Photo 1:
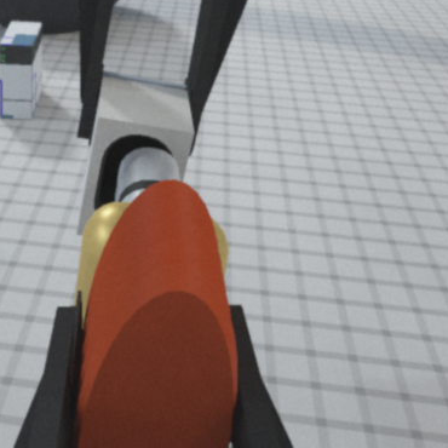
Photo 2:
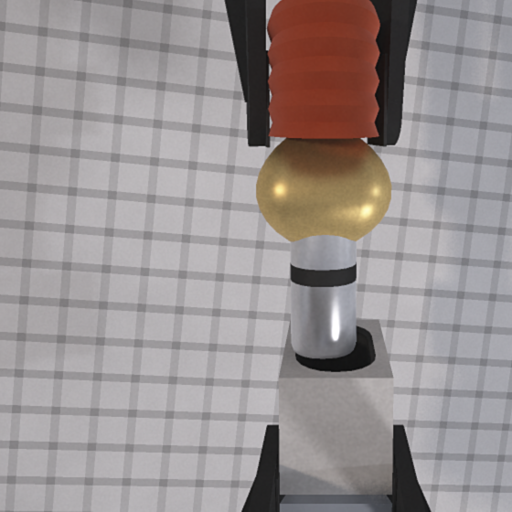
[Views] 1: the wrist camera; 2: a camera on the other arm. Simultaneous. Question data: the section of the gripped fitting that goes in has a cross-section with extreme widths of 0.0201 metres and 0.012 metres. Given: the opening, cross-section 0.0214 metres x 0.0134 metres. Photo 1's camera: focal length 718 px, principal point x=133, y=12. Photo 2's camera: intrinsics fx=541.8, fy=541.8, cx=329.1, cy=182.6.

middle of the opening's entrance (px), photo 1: x=133, y=185
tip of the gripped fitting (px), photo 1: x=145, y=190
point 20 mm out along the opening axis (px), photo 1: x=133, y=244
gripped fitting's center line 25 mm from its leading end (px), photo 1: x=148, y=268
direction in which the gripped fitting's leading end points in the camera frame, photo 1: [0.00, -0.30, 0.95]
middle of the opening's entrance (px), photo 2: x=335, y=345
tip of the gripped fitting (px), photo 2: x=322, y=337
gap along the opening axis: 2 mm
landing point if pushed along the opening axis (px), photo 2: x=322, y=345
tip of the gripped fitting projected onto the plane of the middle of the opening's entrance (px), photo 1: x=145, y=185
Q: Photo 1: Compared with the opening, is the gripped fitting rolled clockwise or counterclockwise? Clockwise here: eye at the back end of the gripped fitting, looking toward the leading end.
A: counterclockwise
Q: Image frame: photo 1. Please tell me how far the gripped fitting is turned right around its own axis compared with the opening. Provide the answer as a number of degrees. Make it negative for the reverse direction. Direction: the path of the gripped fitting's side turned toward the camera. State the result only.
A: -3
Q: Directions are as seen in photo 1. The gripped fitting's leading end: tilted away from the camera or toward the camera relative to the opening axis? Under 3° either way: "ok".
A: ok
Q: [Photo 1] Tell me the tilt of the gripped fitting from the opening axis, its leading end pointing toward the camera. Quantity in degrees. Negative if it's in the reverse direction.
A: 0
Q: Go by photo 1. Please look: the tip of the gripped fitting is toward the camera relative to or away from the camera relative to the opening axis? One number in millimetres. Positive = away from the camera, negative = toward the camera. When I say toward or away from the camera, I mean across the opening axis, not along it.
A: 0
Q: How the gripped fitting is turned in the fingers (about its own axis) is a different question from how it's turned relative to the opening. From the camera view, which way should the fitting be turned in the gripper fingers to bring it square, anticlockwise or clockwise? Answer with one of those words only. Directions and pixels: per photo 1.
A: anticlockwise
